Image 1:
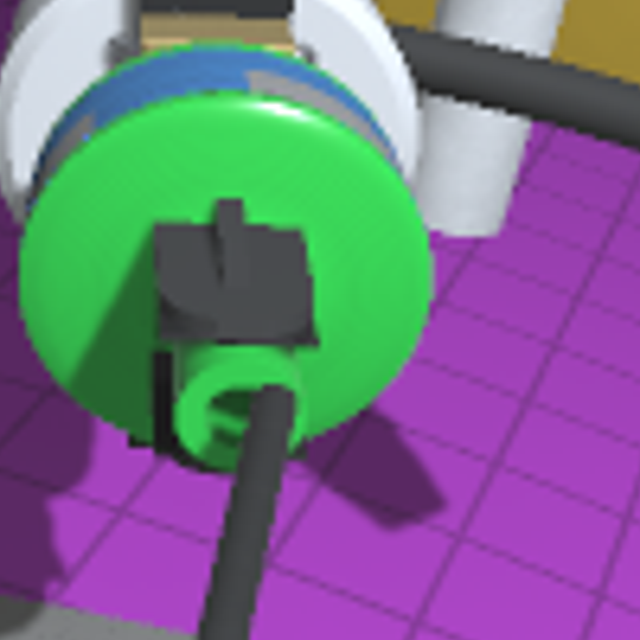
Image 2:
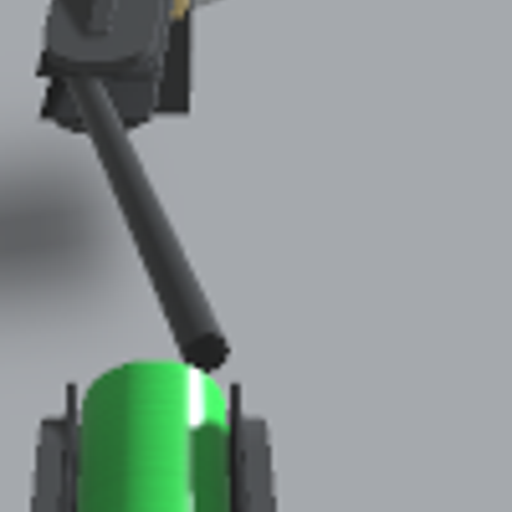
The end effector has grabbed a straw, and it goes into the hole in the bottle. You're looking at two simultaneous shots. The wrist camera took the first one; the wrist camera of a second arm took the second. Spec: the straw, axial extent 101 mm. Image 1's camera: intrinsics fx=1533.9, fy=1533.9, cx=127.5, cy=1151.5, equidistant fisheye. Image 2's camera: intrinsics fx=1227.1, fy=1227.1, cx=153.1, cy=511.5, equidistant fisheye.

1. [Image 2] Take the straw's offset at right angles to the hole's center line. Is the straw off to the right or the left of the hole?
It's off to the right.
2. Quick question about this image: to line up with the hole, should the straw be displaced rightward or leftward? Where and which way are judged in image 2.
It should be displaced leftward.
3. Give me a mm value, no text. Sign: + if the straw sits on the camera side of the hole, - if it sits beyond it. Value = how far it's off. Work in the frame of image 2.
3.0
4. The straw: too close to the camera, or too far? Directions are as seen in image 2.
Too close
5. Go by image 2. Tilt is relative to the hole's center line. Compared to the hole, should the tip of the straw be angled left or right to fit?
Left.
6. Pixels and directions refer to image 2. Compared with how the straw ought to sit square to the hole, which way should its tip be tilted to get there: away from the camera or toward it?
Away from the camera
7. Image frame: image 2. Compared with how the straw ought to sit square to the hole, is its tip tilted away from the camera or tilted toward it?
Toward it
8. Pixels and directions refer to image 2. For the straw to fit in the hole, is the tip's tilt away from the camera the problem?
No
